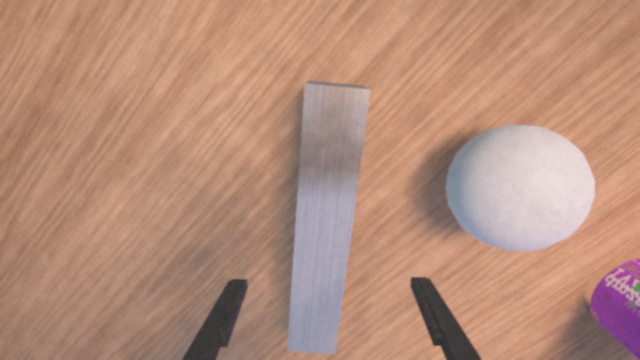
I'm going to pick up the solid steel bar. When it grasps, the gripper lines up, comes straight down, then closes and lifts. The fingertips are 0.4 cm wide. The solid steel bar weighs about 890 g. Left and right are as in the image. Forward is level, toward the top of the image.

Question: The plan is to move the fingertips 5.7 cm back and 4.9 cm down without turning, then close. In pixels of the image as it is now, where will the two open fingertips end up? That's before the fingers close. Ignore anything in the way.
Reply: (274, 309) and (379, 308)

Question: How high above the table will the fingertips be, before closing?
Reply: 1.2 cm

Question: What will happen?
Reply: It swings in the fingers, since they grip too far from its center of mass.

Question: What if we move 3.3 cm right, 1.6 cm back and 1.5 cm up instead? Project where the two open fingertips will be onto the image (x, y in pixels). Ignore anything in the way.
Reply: (335, 349) and (512, 348)

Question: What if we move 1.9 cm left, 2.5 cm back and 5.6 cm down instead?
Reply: (240, 255) and (347, 254)
